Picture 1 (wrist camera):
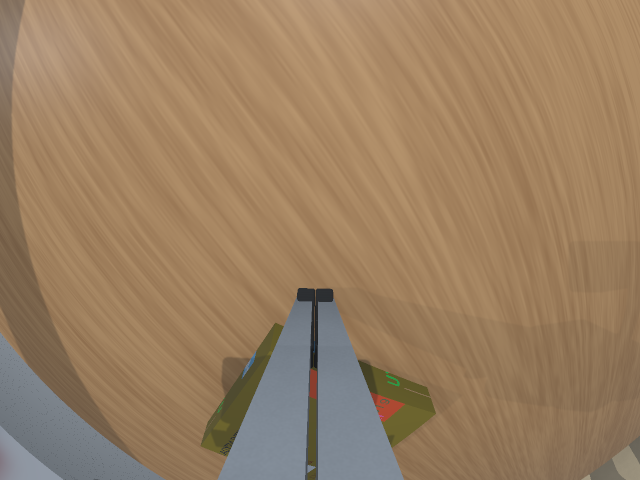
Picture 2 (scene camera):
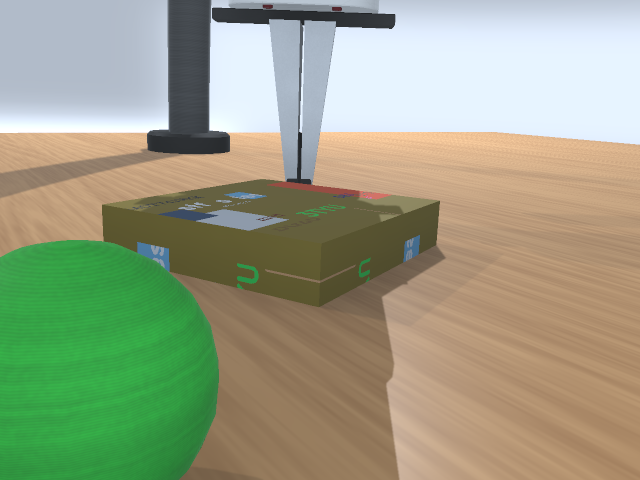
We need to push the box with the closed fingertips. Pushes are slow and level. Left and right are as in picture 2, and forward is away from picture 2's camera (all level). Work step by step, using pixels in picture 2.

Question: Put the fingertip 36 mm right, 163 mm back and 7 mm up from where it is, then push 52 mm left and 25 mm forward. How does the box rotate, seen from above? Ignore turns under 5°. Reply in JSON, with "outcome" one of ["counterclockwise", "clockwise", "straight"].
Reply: Center of mass: (283, 226)
Path: (402, 264) to (238, 238)
Looking along the push, its line passes 49 mm left of the center of mass.
Pushing on the left turns it clockwise.
Answer: {"outcome": "clockwise"}
